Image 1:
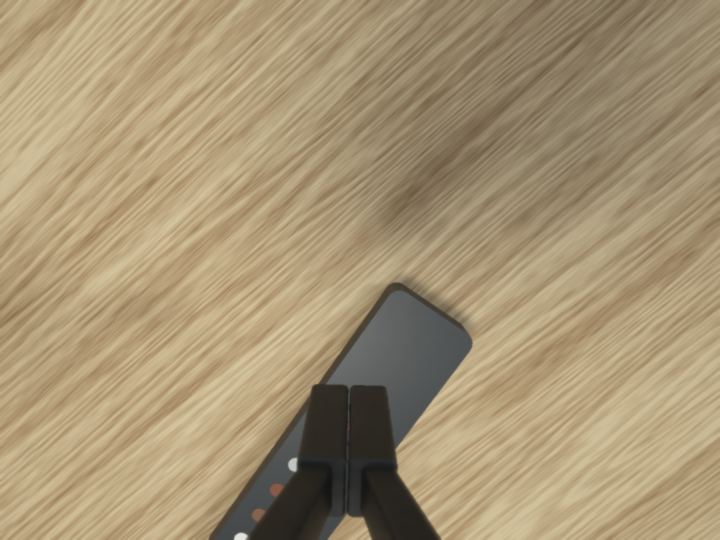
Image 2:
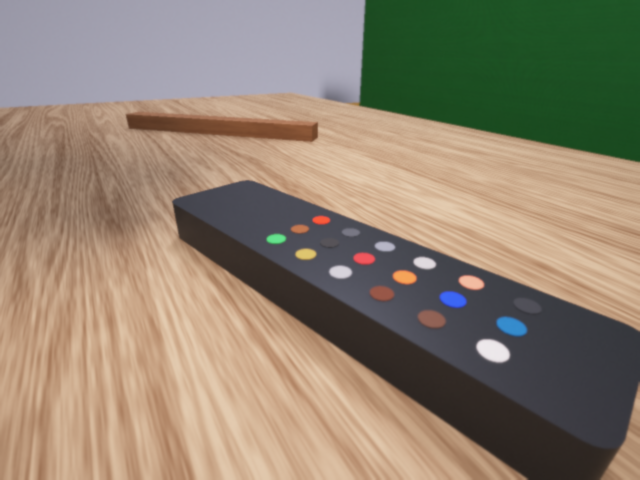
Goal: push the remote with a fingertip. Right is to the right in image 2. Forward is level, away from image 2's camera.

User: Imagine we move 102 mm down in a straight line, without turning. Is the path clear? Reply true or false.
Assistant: true
